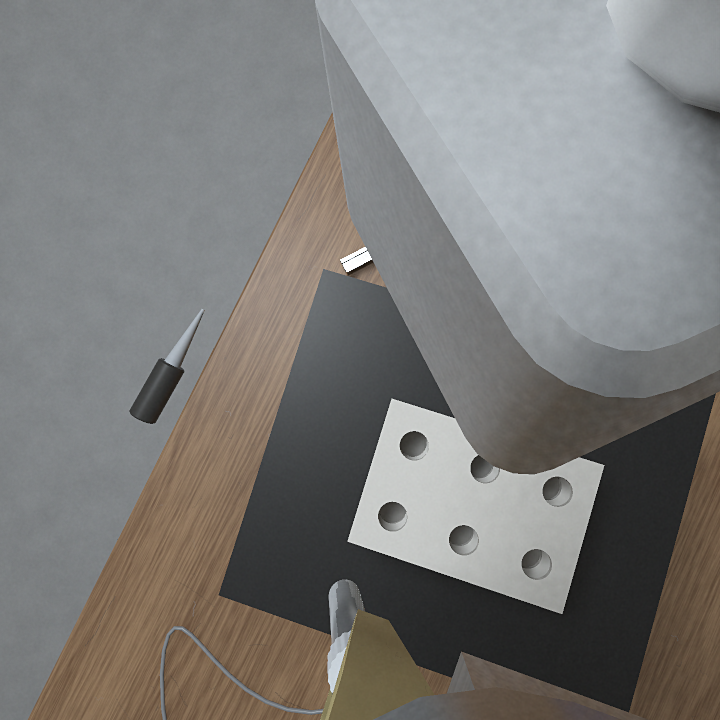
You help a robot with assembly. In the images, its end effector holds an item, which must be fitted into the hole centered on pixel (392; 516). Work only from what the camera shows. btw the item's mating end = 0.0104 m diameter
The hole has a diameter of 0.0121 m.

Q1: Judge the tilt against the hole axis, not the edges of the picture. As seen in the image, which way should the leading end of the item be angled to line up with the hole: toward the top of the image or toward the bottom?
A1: top
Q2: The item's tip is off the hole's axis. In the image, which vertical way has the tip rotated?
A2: Down
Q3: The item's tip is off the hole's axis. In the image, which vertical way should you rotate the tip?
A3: Up
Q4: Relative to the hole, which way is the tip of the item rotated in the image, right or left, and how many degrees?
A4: Left, 8 degrees
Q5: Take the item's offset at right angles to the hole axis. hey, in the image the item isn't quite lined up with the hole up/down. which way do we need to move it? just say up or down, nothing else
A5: up
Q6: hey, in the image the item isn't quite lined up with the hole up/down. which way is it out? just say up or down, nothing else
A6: down
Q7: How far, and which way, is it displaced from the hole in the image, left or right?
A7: 15.9 mm left
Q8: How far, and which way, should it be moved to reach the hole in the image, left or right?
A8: 15.9 mm right
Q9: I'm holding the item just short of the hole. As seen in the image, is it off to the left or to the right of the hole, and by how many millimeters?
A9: To the left, 15.9 mm
